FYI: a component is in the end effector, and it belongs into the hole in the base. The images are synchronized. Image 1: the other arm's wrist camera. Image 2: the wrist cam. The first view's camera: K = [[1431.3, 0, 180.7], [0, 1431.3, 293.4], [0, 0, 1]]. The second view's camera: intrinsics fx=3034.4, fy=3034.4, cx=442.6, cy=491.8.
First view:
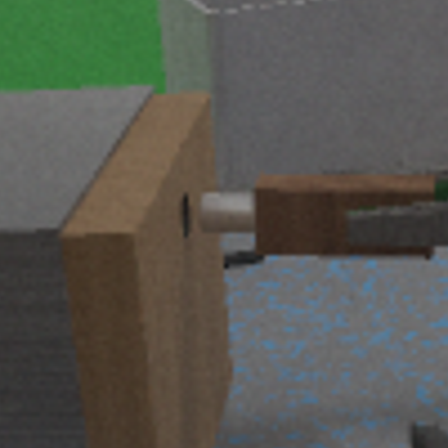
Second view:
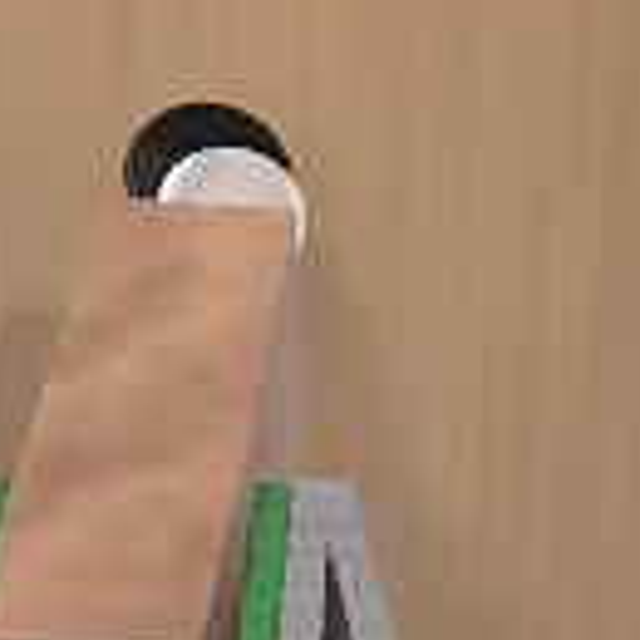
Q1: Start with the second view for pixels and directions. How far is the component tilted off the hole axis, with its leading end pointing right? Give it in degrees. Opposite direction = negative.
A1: 2
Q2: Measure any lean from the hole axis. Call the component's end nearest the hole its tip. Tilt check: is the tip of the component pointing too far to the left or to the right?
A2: right
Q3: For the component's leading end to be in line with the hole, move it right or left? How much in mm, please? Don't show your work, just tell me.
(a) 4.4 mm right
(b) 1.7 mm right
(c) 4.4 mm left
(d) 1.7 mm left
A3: d
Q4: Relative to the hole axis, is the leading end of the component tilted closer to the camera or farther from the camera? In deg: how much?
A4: Closer, 2°
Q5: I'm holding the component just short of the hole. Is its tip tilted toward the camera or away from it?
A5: Toward the camera.
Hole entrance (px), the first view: [185, 216]
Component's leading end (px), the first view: [203, 213]
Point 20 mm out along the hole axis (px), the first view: [281, 213]
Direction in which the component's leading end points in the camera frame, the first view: [-0.98, -0.03, 0.20]
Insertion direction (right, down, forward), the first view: [-0.98, 0.02, 0.18]
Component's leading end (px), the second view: [232, 209]
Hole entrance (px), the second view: [208, 178]
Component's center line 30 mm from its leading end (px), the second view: [151, 529]
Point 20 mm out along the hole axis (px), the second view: [168, 363]
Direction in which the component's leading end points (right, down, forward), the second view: [0.07, -0.58, 0.81]
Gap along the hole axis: 3.4 mm
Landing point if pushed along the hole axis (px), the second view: [238, 180]
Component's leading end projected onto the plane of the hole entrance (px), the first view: [187, 213]
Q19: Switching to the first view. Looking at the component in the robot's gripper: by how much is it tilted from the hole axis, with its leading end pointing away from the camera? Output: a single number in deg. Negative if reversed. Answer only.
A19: 1
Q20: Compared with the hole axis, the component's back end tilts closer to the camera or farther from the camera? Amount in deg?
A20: Closer, 1°
